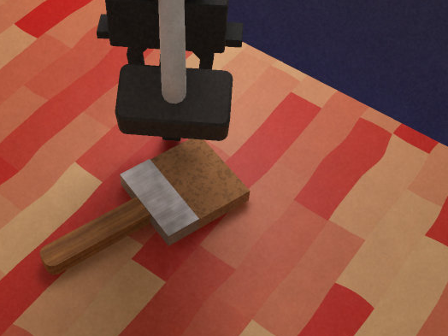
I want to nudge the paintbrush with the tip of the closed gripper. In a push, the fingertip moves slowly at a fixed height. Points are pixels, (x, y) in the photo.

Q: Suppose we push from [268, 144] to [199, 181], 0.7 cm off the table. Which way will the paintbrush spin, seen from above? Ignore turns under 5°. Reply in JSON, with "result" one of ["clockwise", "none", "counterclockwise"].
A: {"result": "none"}
